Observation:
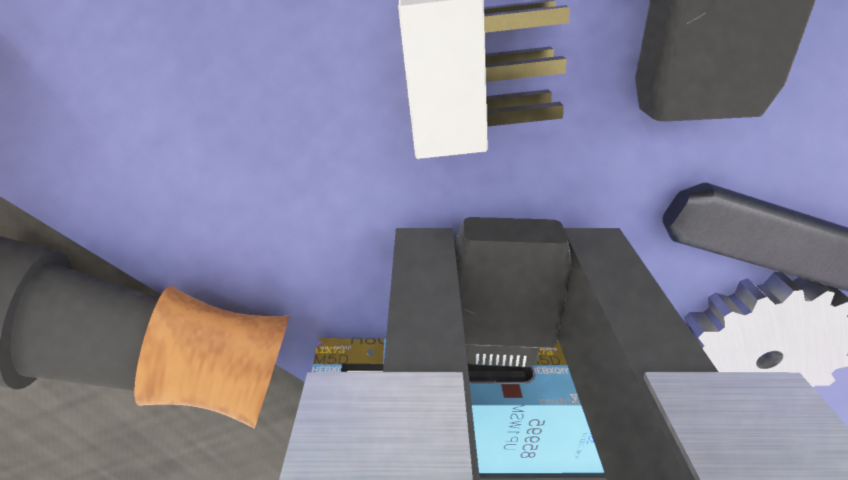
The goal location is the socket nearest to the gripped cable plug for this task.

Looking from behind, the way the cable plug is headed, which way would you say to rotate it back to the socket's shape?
Counterclockwise.
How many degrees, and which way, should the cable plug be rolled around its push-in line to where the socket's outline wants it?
5° counterclockwise.
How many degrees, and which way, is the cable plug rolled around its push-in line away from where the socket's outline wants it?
5° clockwise.
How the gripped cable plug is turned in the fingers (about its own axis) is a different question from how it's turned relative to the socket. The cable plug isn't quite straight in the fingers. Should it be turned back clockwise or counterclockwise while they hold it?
It should be turned back counterclockwise, 3 degrees.
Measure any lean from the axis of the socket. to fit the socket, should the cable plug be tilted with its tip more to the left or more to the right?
left
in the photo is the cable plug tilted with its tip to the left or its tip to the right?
right
